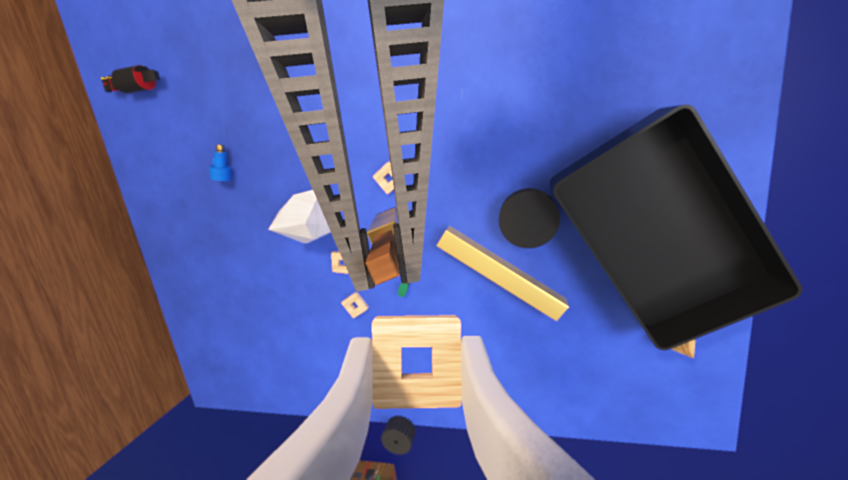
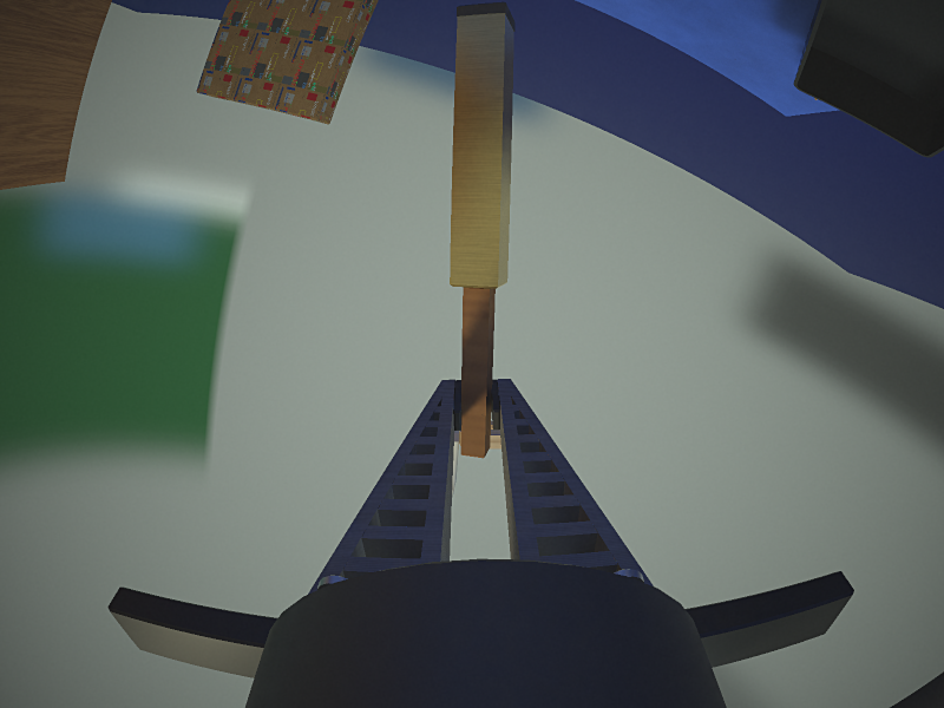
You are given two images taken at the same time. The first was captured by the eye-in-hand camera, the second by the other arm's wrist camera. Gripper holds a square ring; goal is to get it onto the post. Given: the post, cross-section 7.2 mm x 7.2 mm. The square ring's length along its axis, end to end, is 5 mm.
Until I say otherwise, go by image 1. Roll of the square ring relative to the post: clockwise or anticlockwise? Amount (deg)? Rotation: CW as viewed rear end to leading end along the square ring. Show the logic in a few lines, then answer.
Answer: Across its leading end, its midline runs from [374, 358] to [458, 357]
Matched to the post, that would run from [377, 374] to [455, 341]
So it's rolled about 22° clockwise
So: clockwise, 22 deg
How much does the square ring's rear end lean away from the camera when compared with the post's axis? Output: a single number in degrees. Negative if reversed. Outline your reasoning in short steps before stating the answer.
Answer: If it were straight, the square ring would be seen about 27° from end-on
It's seen about 16° from end-on
Its rear end leans 27 - 16 = 11° nearer to the camera, so its leading end points further from the camera
So: -11
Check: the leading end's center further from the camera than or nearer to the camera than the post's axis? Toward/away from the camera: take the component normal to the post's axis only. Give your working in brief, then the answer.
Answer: Image 1: leading end at [416, 357], post at [382, 269]
Image 2: leading end at [492, 427], post at [475, 452]
Let g be the gap along the axis, d the offset away from image 1's camera, and s the offset to the right in image 1
s ≈ 8.8 mm
In image 1 it looks 23.2 mm out along the axis: 0.24 g + 0.95 d - 0.17 s = 23.2
In image 2 it looks -9.0 mm out along the axis: 0.89 g - 0.45 d - 0.06 s = -9.0
Solving: g = 3.2 mm, d = 25.2 mm
So: further
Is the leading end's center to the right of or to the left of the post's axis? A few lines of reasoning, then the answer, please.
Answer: Leading end at [416, 357], post at [382, 269]
Gap along the axis ≈ 3.1 mm
Pushed straight on, it lands at [416, 352]
Its miss has a component of 31.3 px to the right
Scale that way ≈ 3.53 px/mm
Offset = 31.3 / 3.53 = 8.9 mm
So: right
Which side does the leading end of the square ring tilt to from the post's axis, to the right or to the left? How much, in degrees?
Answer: right, 3 deg
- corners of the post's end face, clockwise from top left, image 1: [367, 264], [388, 255], [397, 275], [376, 284]
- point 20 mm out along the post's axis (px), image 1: [379, 291]
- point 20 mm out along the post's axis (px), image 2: [474, 508]
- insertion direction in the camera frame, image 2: [0.03, -0.97, -0.26]
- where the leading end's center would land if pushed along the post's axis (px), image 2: [492, 419]
